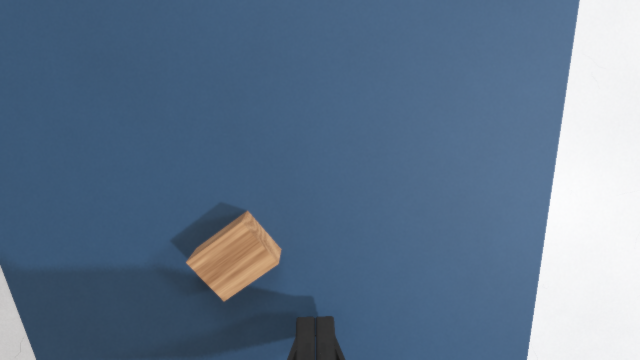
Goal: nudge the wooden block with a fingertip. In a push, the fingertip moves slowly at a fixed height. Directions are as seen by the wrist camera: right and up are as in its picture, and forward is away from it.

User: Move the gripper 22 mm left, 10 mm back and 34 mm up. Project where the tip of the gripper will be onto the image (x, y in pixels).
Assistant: (258, 257)

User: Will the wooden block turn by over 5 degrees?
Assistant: Yes.

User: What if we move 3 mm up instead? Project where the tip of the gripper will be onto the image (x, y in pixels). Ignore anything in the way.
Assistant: (315, 324)
